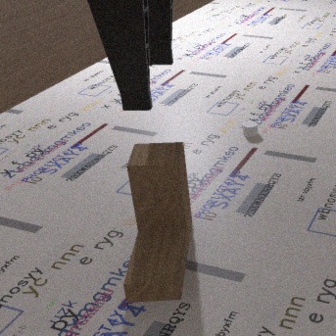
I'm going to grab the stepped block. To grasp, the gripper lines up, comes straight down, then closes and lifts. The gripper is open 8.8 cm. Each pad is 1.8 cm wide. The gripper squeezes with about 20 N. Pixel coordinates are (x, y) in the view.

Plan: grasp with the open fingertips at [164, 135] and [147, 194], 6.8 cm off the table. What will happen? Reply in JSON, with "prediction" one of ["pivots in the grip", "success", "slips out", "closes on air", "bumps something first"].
{"prediction": "success"}
